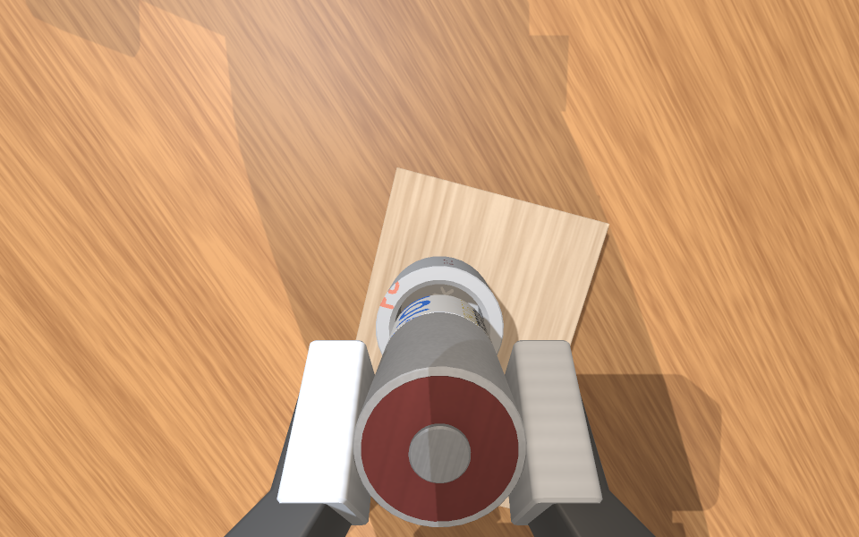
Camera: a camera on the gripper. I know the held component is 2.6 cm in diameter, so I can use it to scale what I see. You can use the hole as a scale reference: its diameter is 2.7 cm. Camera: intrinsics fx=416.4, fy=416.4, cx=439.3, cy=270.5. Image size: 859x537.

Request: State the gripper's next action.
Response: It's lined up and straight, so slide it straight in.
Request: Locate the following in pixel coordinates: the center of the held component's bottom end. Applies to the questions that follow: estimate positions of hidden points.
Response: [439, 342]
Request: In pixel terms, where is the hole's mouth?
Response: [439, 329]
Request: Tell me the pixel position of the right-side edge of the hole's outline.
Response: [485, 329]
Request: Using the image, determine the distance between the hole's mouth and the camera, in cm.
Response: 12.4 cm
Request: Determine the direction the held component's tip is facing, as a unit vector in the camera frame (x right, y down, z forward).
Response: [0.00, -0.15, 0.99]
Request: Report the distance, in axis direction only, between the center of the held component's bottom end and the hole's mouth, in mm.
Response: 12.3
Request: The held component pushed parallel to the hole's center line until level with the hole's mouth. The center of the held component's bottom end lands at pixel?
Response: [439, 328]
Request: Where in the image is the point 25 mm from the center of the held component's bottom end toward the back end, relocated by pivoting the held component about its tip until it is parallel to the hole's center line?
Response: [439, 380]
